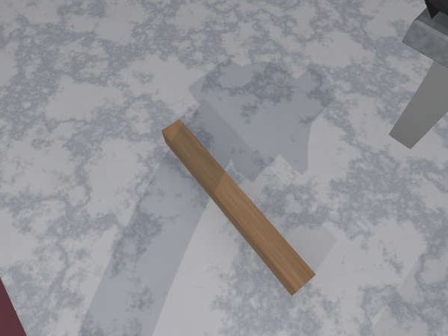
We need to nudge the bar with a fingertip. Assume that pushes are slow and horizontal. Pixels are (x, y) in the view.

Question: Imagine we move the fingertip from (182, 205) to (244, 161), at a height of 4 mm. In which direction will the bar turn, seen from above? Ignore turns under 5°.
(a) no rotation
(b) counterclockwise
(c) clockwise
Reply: c
